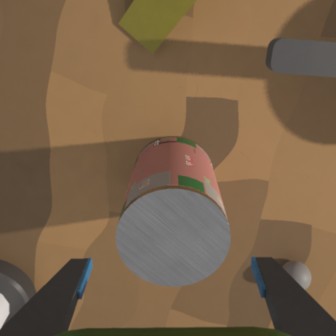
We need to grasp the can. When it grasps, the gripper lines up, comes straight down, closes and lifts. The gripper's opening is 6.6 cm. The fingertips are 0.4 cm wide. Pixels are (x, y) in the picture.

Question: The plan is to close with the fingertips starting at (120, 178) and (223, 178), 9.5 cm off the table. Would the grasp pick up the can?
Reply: No
